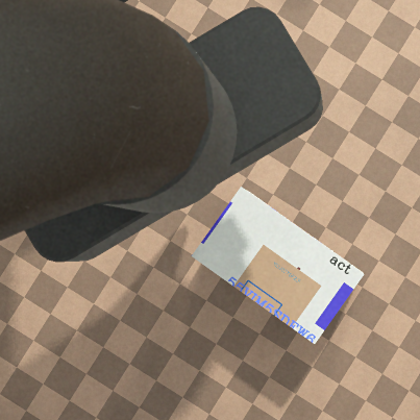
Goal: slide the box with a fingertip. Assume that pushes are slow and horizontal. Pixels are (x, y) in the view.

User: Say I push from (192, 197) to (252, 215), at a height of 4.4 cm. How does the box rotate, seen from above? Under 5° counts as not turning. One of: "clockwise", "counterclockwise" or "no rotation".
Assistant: clockwise
